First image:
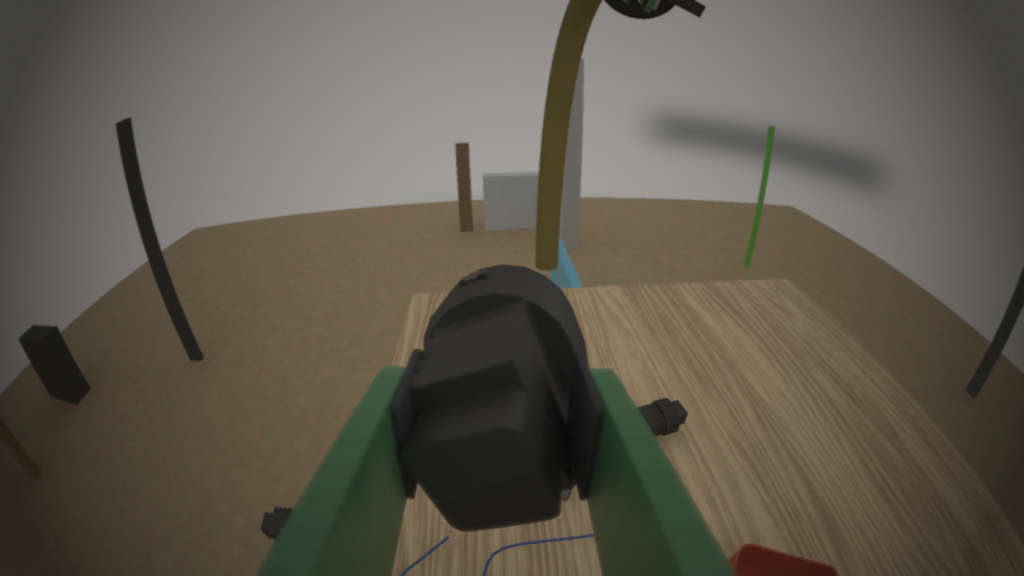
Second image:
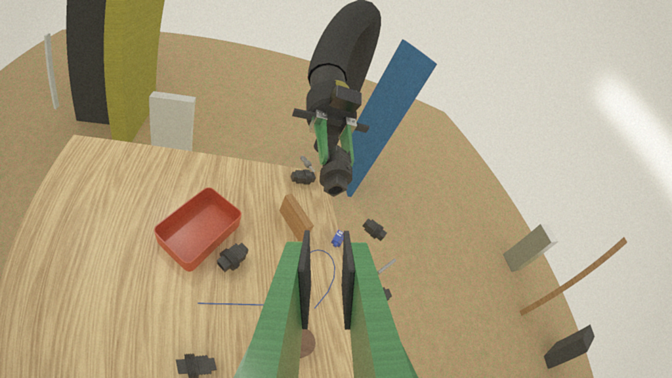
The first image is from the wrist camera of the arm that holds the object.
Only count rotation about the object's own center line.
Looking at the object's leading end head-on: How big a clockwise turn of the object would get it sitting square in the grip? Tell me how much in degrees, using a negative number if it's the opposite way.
-23

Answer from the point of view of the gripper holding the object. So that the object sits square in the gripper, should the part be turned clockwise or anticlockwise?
Clockwise

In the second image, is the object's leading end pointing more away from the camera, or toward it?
Toward
